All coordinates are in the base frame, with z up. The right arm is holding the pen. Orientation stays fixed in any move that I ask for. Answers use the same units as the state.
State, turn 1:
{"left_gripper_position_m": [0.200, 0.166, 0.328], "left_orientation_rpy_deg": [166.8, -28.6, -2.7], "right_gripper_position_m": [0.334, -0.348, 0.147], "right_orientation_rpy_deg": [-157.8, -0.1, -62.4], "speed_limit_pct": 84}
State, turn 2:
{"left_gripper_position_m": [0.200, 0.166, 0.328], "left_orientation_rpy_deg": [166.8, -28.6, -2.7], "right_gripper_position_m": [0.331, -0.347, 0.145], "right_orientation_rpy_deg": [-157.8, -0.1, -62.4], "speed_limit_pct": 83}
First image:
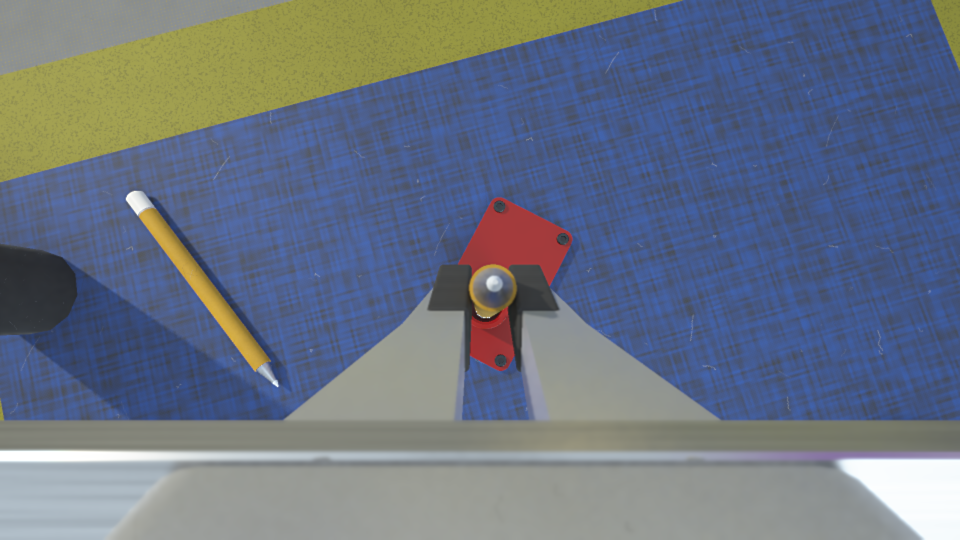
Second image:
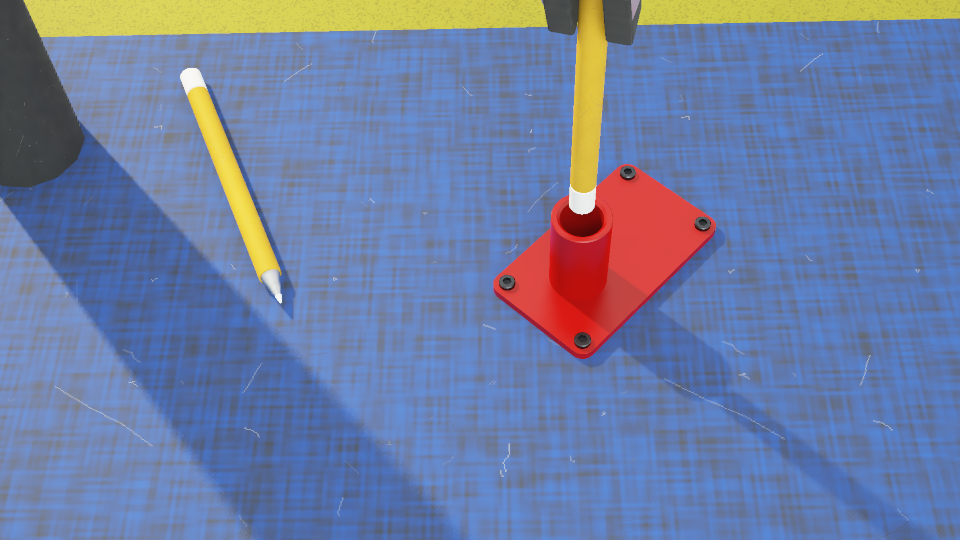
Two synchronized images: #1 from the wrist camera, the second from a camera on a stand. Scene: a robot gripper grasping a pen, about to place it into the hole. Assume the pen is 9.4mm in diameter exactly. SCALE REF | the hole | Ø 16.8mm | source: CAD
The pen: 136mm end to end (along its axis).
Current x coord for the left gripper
0.200 m
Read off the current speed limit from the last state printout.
83%
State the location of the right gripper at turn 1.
[0.334, -0.348, 0.147]
